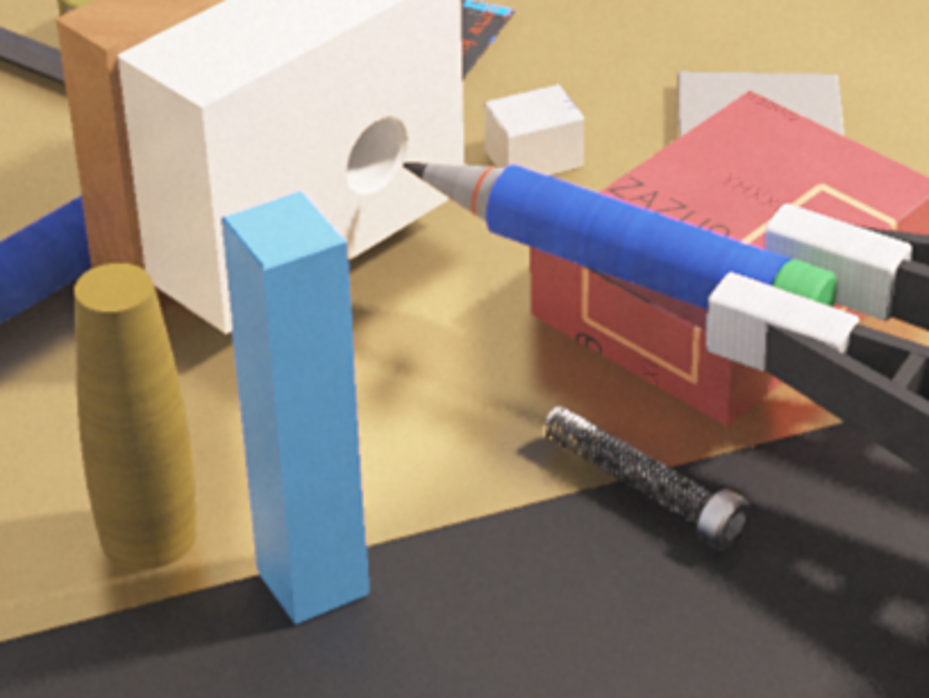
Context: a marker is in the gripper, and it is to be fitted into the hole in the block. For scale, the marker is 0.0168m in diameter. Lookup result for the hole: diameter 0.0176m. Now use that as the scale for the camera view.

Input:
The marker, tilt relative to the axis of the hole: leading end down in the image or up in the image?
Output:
Down

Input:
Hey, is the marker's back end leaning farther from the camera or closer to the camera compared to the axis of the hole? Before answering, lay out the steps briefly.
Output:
If it were straight, the marker would be seen about 53° from end-on
It's seen about 63° from end-on
Its back end leans 63 - 53 = 10° farther from the camera, so its leading end points closer to the camera
=> Farther

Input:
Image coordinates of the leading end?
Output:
(403, 164)

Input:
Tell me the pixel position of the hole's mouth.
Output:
(377, 155)

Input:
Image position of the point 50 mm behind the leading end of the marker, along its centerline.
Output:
(591, 229)

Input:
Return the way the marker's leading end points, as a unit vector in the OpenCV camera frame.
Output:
[-0.88, -0.32, 0.34]

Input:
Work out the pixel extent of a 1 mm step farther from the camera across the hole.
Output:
2.6

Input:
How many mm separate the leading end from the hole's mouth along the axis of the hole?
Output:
7.5 mm

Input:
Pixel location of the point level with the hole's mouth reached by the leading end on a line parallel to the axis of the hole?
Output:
(381, 151)

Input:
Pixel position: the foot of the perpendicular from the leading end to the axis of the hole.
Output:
(399, 168)

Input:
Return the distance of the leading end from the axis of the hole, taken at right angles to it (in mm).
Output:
1.4 mm
